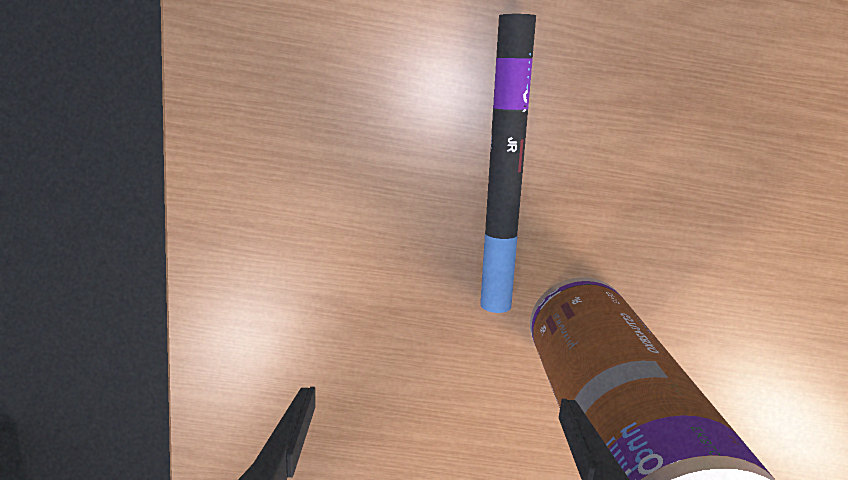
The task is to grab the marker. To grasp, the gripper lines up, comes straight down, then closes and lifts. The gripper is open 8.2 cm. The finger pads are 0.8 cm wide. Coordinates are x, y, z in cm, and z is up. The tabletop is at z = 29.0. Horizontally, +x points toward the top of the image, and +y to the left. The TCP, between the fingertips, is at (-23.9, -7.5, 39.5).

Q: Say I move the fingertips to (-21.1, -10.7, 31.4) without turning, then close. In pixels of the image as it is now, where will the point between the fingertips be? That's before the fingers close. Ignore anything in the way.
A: (502, 241)

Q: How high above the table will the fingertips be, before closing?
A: 2.4 cm

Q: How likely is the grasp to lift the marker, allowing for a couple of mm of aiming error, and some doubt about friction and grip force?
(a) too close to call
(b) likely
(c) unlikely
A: c
